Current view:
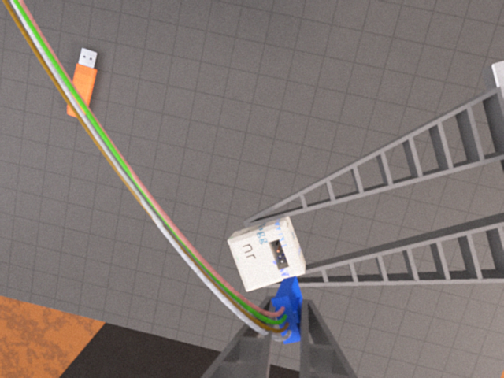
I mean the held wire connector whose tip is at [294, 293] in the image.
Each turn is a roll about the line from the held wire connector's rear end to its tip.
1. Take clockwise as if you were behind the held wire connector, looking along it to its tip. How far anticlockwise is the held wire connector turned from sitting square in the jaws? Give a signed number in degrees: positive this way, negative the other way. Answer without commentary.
20
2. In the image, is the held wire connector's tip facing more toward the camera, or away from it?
Away
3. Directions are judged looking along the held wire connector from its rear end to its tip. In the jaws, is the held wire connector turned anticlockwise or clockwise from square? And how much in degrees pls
20 degrees anticlockwise
